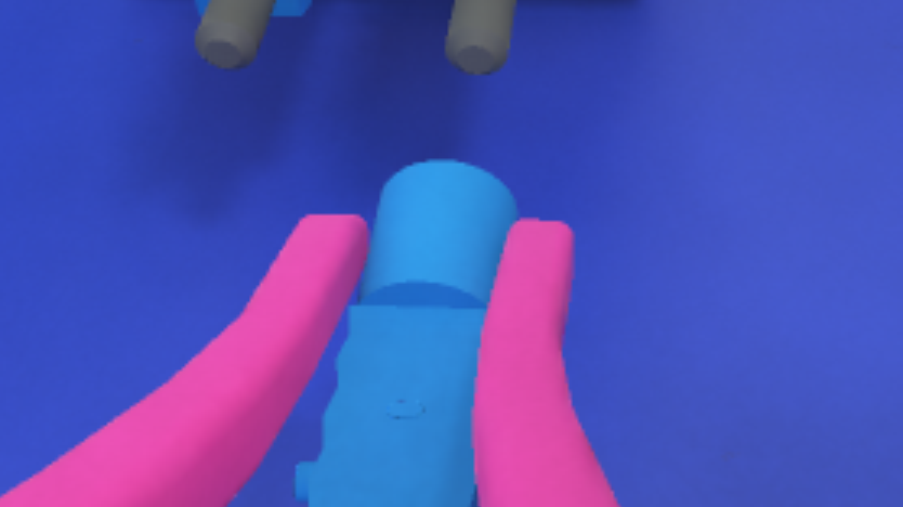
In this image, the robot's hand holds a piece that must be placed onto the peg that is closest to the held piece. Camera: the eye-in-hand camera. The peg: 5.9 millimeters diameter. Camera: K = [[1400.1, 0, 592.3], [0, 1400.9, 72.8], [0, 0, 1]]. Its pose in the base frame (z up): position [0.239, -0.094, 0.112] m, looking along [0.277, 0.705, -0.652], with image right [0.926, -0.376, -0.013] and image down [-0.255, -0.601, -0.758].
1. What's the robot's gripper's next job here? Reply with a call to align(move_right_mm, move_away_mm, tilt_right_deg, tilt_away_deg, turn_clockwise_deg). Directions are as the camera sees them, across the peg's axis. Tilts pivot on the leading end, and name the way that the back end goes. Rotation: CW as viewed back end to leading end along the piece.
align(0.0, 0.0, 0, 0, 0)
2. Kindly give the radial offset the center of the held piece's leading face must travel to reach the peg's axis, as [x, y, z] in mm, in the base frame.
[0.0, 0.0, 0.0]
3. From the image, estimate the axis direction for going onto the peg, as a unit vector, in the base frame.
[0.42, 0.91, 0.00]
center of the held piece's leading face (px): [449, 207]
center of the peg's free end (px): [475, 60]
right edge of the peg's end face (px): [493, 63]
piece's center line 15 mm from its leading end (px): [423, 353]
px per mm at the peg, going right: 10.8
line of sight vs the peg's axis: 41°
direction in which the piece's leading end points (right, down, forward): [0.05, -0.65, 0.76]
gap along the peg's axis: 18.8 mm
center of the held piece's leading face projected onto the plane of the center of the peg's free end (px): [475, 60]
